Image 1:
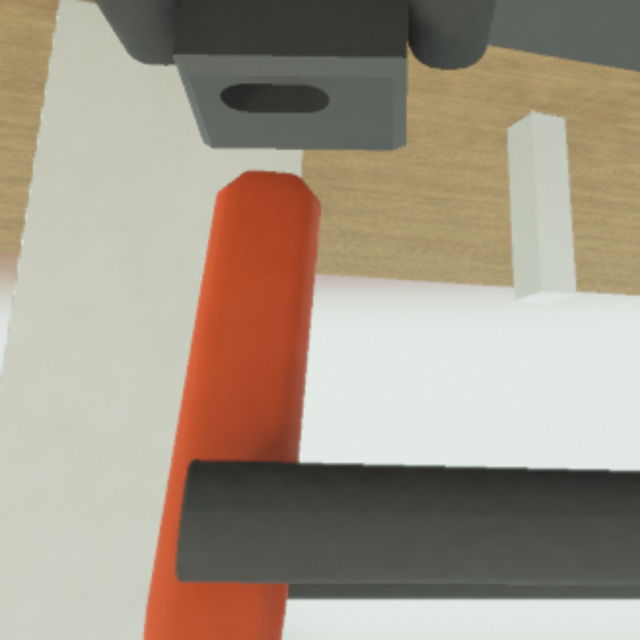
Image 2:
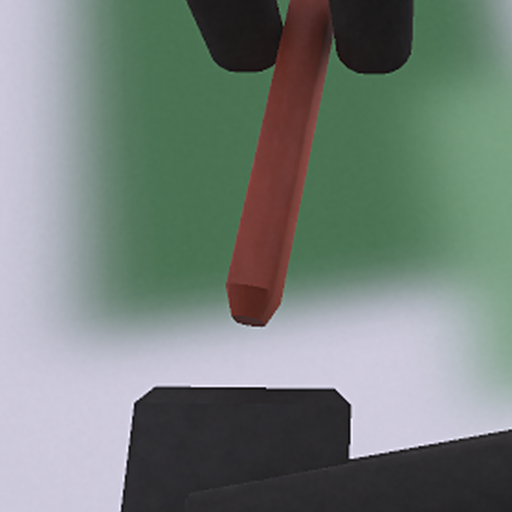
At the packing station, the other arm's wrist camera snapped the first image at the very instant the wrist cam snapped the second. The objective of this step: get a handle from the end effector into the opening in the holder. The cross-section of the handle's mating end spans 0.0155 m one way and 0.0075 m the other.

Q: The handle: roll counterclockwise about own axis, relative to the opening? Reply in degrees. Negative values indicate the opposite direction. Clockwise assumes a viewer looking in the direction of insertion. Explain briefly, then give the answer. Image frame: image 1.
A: Across its leading end, its midline runs from [240, 176] to [302, 182]
Matched to the opening, that would run from [240, 179] to [302, 180]
So it's rolled about 8° clockwise
Final answer: -8
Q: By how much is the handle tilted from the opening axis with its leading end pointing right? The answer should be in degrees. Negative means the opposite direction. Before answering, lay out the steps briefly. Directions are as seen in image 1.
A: Leading end at [271, 179]
50 mm back along its center line: [226, 534]
If it were straight, that would be at [237, 545]
The difference has a component of 11.9 px left
At about 8.43 px/mm, that's 11.9 / 8.43 = 1.4 mm
Its back end leans asin(1.4 / 50) = 2° that way, so its leading end points right
Final answer: 2
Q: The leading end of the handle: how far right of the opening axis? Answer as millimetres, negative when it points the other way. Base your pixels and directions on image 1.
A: 0.7
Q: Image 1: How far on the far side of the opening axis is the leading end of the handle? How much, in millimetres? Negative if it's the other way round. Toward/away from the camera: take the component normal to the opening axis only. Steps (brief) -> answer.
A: Image 1: leading end at [271, 179], opening at [275, 98]
Image 2: leading end at [248, 321], opening at [280, 397]
Let g be the gap along the axis, d the offset away from image 1's camera, and s the offset to the right in image 1
s ≈ 0.7 mm
In image 1 it looks 12.2 mm out along the axis: 0.86 g + 0.51 d = 12.2
In image 2 it looks -5.6 mm across the axis (right is positive): -0.99 d - 0.13 s = -5.6
Solving: g = 10.9 mm, d = 5.6 mm
Final answer: 5.6
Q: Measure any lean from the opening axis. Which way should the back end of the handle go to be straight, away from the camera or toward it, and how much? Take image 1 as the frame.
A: Away from the camera, 7 degrees.
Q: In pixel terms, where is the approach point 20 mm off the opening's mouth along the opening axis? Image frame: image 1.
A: [263, 220]
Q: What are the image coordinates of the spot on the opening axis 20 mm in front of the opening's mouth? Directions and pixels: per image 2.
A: [289, 262]
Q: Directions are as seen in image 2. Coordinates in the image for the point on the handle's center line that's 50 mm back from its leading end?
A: [308, 33]
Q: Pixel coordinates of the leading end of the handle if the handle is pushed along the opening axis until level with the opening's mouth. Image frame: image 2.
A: [242, 396]
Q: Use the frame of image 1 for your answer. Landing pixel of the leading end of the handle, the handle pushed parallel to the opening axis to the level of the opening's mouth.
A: [277, 117]
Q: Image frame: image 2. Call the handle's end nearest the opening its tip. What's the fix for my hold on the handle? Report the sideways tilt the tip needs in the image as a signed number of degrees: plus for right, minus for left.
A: 7°
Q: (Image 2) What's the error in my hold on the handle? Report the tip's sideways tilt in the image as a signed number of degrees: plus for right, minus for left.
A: -7°
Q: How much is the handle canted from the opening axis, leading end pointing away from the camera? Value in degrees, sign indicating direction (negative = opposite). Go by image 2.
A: -1
